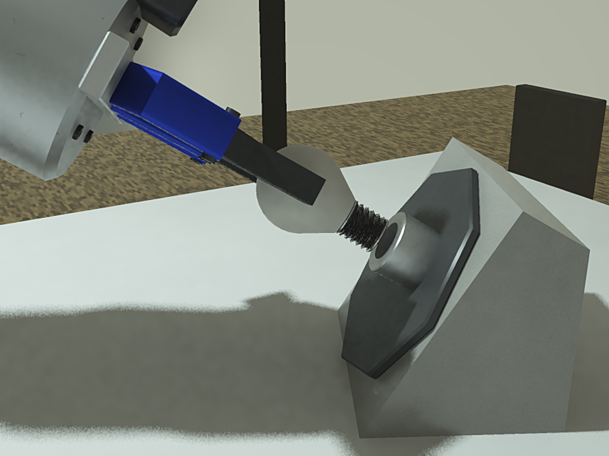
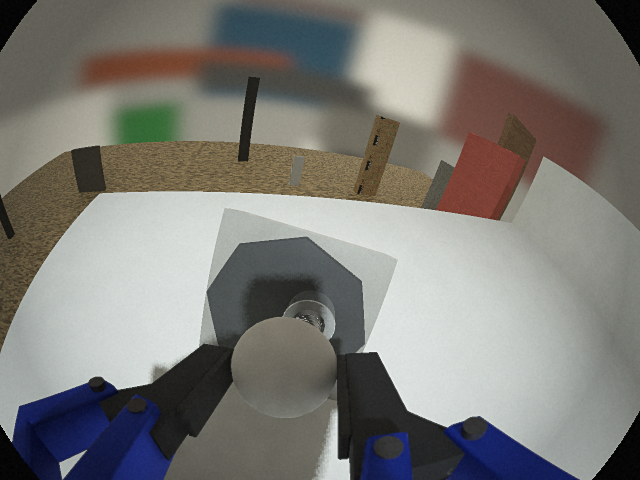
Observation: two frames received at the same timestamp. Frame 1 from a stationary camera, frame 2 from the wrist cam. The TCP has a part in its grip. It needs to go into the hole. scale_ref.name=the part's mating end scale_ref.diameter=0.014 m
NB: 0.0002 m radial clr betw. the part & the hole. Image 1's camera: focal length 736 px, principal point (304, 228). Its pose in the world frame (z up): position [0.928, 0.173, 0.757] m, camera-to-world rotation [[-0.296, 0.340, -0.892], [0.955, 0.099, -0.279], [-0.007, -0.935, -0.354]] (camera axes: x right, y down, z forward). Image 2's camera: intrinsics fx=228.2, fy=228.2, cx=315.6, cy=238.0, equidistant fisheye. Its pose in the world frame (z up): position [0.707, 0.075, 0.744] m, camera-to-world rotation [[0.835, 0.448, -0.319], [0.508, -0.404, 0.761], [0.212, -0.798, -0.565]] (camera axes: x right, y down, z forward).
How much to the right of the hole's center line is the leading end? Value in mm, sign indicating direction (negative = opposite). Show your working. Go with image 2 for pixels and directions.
Leading end at (307, 328), hole at (308, 325)
Gap along the axis ≈ 3.2 mm
Pushed straight in, it lands at (308, 325)
Its miss has a component of 0.1 px to the left
Scale that way ≈ 2.33 px/mm
Offset = 0.1 / 2.33 = 0.0 mm
So: 0.0
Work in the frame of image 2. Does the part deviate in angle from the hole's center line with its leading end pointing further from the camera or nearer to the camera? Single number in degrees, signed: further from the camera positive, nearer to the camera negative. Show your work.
Leading end at (307, 328)
30 mm back along its center line: (286, 364)
If it were straight, that would be at (297, 369)
The difference has a component of 1.8 px nearer to the camera
At about 2.56 px/mm, that's 1.8 / 2.56 = 0.7 mm
Its back end leans asin(0.7 / 30) = 1° that way, so its leading end points further from the camera
So: 1
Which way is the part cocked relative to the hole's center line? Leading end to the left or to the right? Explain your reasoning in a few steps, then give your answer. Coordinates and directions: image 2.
Leading end at (307, 328)
30 mm back along its center line: (286, 364)
If it were straight, that would be at (297, 369)
The difference has a component of 11.8 px to the left
At about 3.36 px/mm, that's 11.8 / 3.36 = 3.5 mm
Its back end leans asin(3.5 / 30) = 7° that way, so its leading end points to the right
So: right
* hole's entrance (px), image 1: (386, 240)
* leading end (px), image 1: (378, 236)
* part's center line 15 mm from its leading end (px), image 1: (342, 214)
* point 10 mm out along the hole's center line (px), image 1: (362, 227)
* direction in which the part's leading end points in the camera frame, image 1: [0.85, 0.51, 0.10]
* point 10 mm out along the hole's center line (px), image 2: (305, 335)
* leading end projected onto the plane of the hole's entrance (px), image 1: (386, 240)
